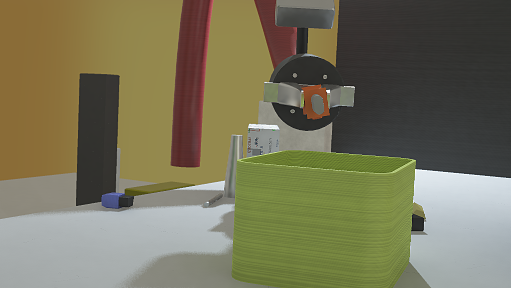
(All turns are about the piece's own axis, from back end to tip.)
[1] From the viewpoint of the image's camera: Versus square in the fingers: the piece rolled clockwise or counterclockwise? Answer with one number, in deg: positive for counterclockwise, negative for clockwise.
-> 13
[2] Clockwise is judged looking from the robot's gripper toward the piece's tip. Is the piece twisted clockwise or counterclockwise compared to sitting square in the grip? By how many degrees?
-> Clockwise, 13°
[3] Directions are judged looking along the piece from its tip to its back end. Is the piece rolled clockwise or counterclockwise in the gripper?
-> Counterclockwise
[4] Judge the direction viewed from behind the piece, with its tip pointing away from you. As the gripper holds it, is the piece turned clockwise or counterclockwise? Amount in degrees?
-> Clockwise, 13°
